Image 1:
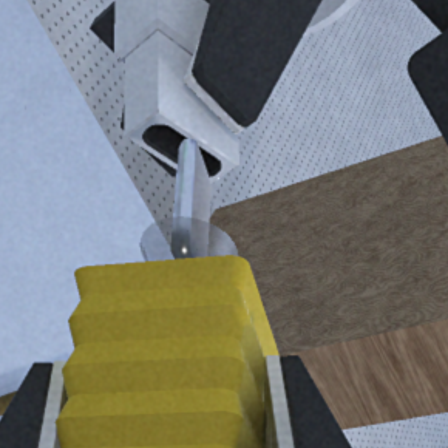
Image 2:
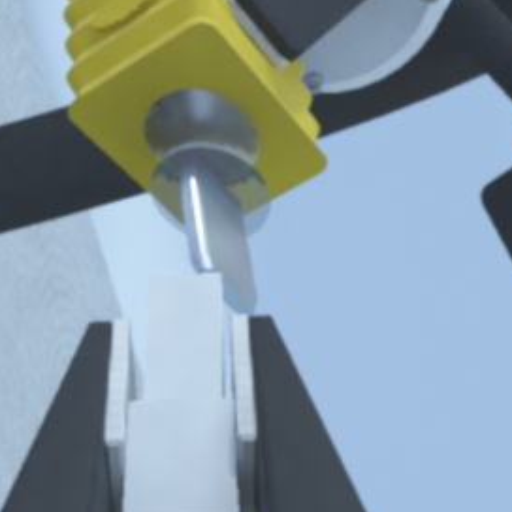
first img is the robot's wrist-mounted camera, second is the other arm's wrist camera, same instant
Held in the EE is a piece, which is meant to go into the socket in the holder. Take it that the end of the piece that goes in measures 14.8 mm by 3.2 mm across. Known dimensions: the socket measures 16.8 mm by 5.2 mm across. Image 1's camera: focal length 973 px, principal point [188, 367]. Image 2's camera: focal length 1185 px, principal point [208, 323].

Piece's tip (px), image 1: [196, 161]
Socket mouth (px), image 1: [182, 151]
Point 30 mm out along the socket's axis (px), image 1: [186, 286]
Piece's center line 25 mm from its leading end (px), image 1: [187, 283]
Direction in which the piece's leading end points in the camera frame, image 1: [0.06, -0.90, 0.44]
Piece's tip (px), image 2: [226, 293]
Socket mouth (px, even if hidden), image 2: [188, 323]
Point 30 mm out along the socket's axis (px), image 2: [190, 168]
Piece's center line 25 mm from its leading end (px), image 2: [207, 170]
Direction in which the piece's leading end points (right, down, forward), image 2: [0.11, 0.76, -0.64]
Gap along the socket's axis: 6.9 mm
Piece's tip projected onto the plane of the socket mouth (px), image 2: [227, 331]
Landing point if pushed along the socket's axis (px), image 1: [195, 132]
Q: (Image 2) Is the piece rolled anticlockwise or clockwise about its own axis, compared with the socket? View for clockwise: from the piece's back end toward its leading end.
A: Clockwise
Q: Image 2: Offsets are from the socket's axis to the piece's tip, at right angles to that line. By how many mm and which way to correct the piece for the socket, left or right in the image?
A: 5.2 mm left
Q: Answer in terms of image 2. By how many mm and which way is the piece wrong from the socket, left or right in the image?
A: 5.2 mm right
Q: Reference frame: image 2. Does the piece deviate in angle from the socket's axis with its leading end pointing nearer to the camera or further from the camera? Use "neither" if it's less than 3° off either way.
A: neither
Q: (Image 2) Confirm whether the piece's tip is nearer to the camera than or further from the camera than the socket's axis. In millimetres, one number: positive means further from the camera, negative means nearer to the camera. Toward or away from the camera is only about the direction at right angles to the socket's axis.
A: 1.8
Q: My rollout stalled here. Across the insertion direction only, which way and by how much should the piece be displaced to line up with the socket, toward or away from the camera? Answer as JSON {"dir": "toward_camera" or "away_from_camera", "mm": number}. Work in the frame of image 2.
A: {"dir": "toward_camera", "mm": 1.8}
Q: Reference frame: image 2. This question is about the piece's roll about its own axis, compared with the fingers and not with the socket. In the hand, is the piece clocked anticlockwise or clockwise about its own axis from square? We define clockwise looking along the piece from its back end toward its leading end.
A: Anticlockwise
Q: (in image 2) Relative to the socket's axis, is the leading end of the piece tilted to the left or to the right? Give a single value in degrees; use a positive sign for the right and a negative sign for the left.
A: 6
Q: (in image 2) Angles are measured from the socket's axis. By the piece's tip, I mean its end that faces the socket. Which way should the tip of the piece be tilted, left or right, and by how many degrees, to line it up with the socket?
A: Left, 6 degrees
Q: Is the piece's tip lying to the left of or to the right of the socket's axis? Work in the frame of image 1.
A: Right
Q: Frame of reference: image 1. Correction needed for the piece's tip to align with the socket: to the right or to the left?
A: Left
